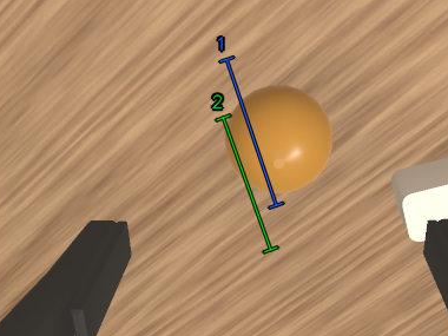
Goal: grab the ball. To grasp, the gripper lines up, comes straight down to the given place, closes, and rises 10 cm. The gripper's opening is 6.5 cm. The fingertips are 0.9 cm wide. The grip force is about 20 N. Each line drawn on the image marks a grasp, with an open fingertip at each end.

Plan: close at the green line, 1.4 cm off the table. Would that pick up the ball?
No.
